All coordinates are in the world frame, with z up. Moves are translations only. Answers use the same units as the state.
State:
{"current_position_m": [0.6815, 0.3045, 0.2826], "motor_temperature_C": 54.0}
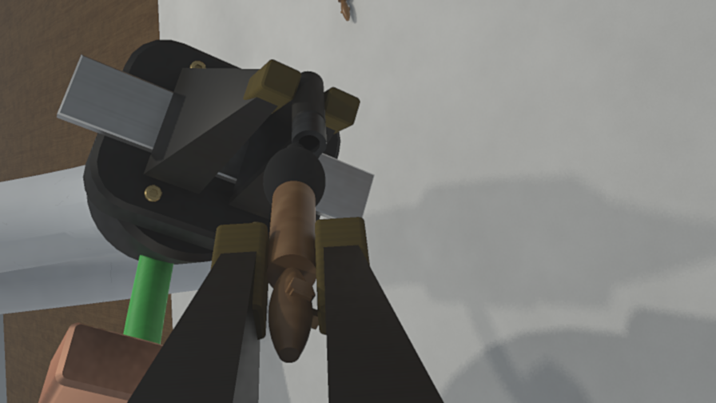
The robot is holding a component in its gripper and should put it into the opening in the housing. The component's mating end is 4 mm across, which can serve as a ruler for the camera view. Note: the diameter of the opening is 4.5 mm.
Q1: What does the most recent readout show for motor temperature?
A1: 54.0 C
